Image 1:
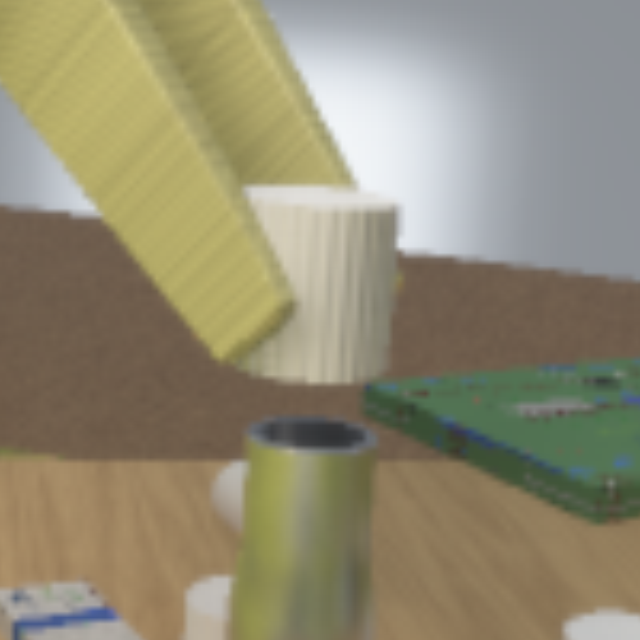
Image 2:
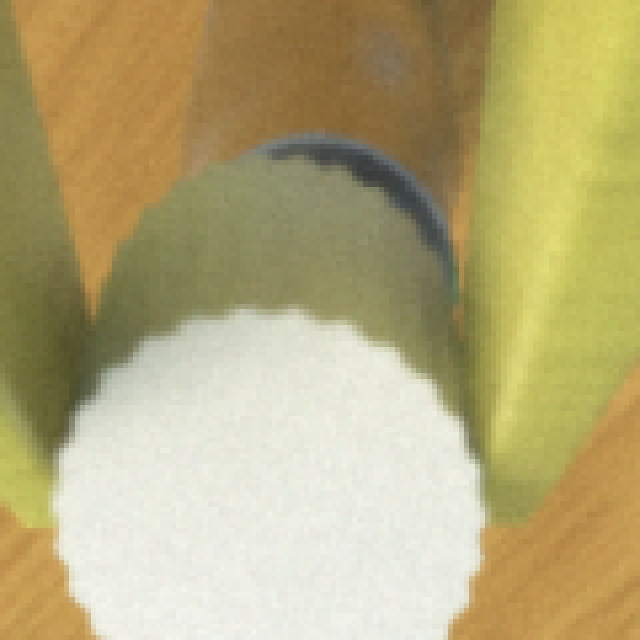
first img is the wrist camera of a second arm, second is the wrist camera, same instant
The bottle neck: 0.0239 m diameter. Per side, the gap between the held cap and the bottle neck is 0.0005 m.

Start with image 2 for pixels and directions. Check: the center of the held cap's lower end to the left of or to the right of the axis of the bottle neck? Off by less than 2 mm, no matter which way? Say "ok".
Left
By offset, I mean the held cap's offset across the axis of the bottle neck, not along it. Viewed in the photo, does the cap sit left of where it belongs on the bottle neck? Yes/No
Yes
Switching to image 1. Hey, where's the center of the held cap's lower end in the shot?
[307, 363]
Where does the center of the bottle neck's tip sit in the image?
[312, 433]
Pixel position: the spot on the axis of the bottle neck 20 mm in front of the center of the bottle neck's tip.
[320, 326]
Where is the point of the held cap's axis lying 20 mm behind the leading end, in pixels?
[315, 253]
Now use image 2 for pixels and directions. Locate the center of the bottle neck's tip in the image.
[317, 294]
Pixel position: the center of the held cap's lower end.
[278, 353]
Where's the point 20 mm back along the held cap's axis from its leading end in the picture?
[273, 465]
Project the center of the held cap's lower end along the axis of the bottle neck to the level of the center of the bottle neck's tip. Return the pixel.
[282, 291]
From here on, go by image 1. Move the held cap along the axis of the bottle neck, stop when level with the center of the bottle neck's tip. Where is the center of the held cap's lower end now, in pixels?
[302, 436]
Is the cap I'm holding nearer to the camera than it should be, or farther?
It's nearer than it should be.
